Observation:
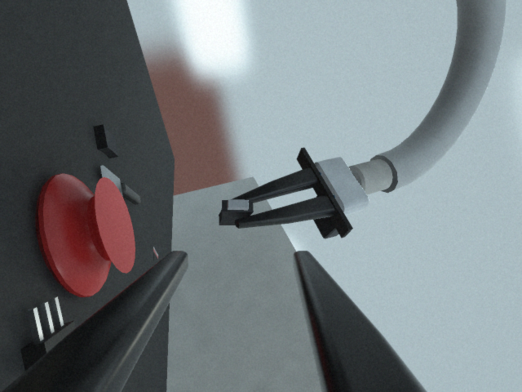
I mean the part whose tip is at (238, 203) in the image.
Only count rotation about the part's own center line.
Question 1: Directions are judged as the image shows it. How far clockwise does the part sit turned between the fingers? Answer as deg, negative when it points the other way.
+17
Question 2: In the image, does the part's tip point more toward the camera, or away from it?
toward
